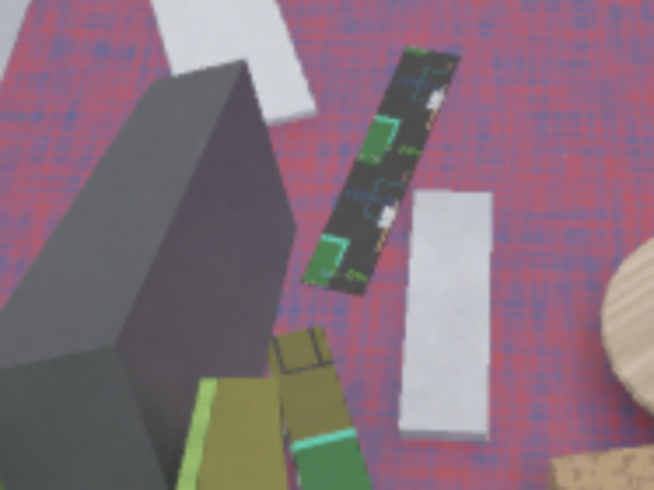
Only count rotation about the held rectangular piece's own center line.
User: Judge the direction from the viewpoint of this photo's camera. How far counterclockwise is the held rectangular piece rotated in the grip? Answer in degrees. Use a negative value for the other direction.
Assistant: 15
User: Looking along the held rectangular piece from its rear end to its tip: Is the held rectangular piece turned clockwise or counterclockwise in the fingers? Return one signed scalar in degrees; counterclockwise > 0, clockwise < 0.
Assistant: 15
